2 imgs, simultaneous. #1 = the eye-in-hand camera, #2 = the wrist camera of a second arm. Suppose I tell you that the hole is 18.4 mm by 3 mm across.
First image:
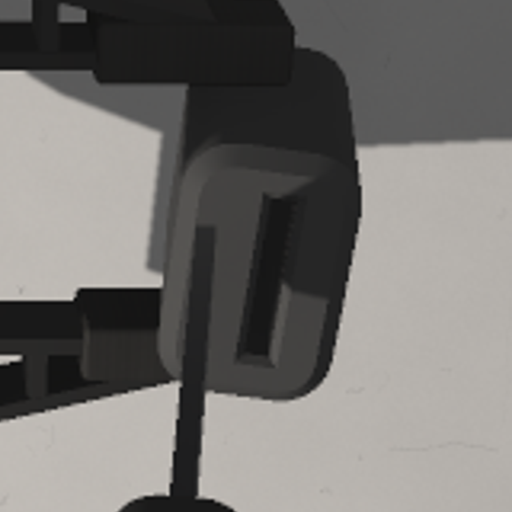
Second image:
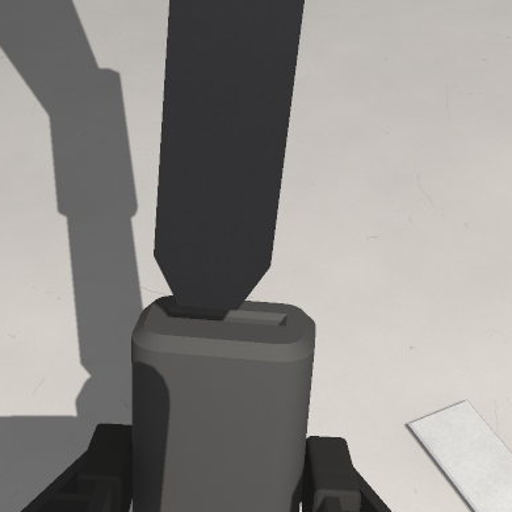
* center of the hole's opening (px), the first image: (270, 281)
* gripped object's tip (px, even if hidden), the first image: (204, 271)
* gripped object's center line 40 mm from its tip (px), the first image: (188, 452)
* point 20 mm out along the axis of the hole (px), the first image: (272, 355)
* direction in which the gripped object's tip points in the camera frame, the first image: [0.07, -0.57, 0.82]
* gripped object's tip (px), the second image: (207, 306)
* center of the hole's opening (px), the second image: (224, 315)
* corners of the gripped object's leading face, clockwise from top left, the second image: (178, 302), (237, 307), (237, 310), (178, 305)
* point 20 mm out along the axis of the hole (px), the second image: (229, 196)
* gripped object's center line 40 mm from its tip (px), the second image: (233, 36)
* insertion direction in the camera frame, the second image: [-0.03, 0.88, 0.47]
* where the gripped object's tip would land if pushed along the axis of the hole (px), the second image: (206, 333)
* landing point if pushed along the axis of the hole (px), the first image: (204, 255)

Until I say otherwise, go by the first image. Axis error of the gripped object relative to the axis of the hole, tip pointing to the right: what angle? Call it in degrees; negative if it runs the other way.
1

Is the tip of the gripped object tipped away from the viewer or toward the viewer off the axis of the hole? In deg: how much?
toward, 3°

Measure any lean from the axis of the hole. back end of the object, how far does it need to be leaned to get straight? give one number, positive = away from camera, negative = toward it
-3°

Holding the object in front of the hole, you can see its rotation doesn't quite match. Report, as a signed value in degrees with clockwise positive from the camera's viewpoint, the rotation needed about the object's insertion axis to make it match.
+5 degrees

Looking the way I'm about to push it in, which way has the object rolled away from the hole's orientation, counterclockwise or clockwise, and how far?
Counterclockwise, 5°.

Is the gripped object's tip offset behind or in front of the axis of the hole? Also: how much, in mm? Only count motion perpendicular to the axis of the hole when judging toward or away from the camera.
in front, 3.1 mm

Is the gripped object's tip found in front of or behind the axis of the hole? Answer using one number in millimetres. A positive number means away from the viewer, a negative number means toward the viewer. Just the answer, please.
-3.1

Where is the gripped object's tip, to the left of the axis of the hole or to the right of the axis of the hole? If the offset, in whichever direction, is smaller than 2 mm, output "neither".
left

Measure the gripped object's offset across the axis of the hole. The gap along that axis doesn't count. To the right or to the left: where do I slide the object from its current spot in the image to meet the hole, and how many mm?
To the right, 7.2 mm
